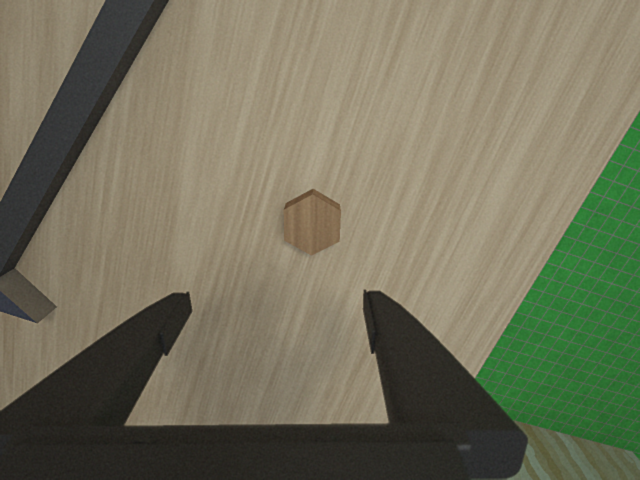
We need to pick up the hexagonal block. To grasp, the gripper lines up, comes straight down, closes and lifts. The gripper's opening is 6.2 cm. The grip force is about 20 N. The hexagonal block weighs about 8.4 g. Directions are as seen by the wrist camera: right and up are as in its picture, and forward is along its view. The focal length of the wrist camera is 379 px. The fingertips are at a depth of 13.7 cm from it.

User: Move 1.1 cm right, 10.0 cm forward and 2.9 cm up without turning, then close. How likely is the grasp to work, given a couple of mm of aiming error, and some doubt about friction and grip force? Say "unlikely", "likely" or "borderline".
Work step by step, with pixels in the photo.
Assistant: Open fingertips: [263, 228] and [363, 227]
Their height above the table: 0.7 cm
Way in: clear.
The fingers overlap it by 0.7 cm from their tips.
Width at the pads: 3.3 cm
Once gripped, the pads press on it head-on.
Weight: about 8.4 g
Center of mass: [312, 222], 0.4 cm horizontally from the middle of where it's gripped
The pads can hold that.
Answer: likely

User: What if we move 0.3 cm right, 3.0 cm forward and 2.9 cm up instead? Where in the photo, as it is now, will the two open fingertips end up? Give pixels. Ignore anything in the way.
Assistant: [222, 224] and [362, 222]

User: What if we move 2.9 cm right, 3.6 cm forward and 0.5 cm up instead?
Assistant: [282, 278] and [418, 276]

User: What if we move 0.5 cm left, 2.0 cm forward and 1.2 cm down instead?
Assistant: [195, 321] and [344, 320]

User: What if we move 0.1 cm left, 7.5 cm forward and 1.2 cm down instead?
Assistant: [235, 300] and [346, 299]

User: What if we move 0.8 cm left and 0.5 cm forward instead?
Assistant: [174, 299] and [340, 297]

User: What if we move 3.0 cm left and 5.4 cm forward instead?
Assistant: [168, 283] and [291, 282]

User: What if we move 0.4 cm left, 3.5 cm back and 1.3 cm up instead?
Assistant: [130, 273] and [361, 270]

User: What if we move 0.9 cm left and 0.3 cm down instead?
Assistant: [165, 310] and [336, 309]
